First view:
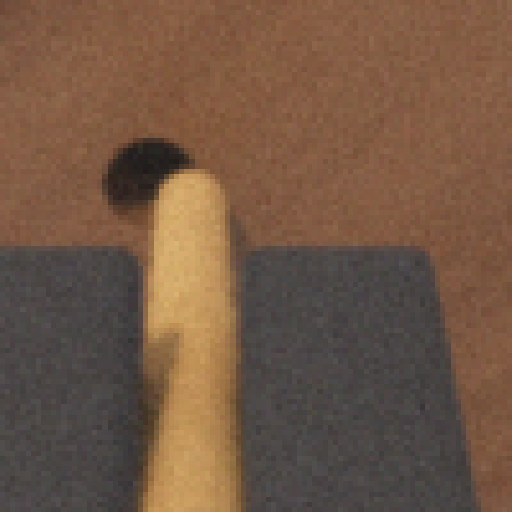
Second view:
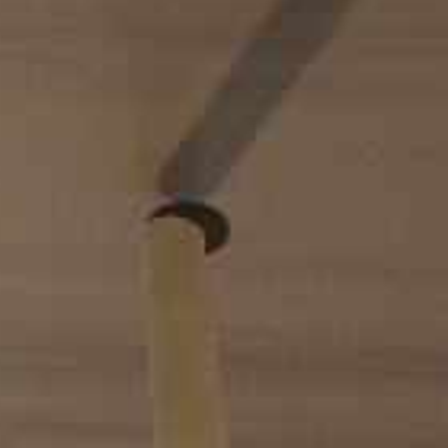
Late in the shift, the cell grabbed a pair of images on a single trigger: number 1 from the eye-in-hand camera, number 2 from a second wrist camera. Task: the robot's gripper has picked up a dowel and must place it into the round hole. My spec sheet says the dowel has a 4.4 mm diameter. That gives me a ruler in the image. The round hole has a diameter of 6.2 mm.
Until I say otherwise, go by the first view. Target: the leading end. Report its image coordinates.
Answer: (191, 205)

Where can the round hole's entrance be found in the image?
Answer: (151, 184)

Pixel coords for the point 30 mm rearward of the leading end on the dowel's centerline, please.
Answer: (191, 402)

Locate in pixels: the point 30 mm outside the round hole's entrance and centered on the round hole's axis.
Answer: (147, 421)

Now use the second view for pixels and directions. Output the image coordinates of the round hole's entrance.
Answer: (187, 229)

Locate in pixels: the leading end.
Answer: (172, 235)

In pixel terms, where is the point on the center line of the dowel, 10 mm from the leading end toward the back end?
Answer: (183, 359)

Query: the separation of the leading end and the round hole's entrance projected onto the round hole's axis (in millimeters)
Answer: 2 mm

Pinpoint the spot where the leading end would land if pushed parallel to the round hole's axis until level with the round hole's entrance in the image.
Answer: (168, 209)

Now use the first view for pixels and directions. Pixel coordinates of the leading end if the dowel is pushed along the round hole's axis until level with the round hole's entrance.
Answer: (191, 191)

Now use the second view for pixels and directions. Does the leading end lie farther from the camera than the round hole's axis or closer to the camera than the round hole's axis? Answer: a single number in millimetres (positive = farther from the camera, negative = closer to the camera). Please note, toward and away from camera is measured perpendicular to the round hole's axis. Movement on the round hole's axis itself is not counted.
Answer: -2

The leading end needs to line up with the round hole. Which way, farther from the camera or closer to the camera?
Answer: Farther

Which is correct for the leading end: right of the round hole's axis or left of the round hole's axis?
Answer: Left

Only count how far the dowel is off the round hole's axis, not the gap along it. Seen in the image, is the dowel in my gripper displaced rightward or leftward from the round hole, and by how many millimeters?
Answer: Leftward, 1 mm

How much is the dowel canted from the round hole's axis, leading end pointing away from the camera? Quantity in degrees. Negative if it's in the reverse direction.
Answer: -4

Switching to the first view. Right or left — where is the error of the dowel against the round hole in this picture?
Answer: Right

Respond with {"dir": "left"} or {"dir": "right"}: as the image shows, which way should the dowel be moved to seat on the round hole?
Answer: {"dir": "left"}
